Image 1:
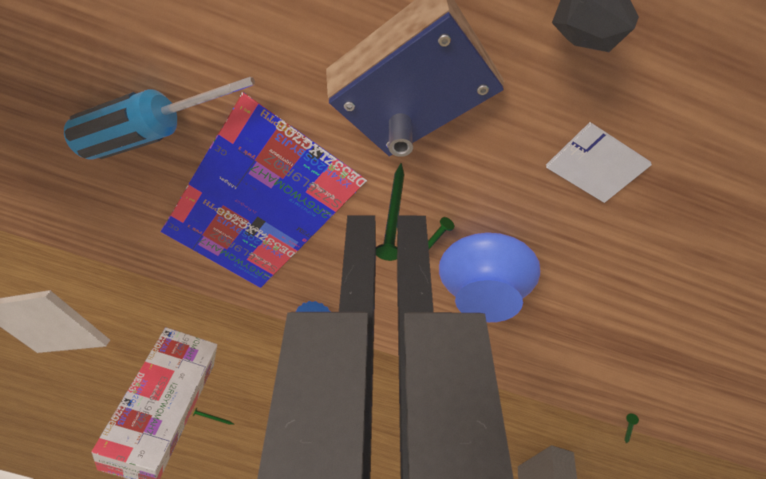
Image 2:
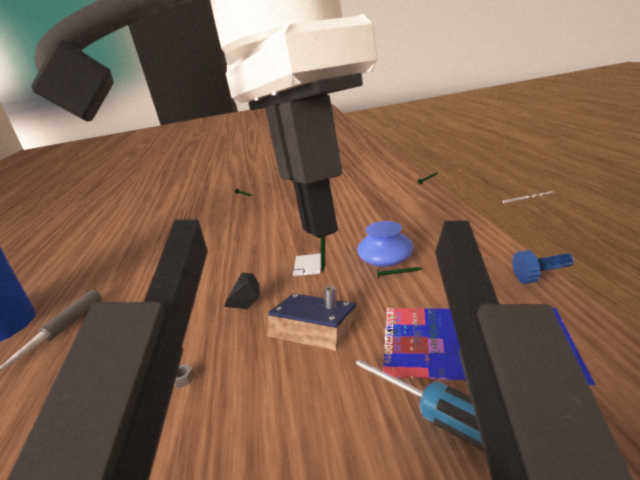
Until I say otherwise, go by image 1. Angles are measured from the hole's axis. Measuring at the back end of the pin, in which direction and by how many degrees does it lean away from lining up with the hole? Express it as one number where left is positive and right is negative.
+7°

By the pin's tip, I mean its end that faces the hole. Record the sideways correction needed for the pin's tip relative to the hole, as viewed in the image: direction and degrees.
Left, 7°

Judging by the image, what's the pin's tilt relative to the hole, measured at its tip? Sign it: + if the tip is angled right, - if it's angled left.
7°

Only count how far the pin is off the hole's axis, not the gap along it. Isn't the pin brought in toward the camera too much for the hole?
Yes
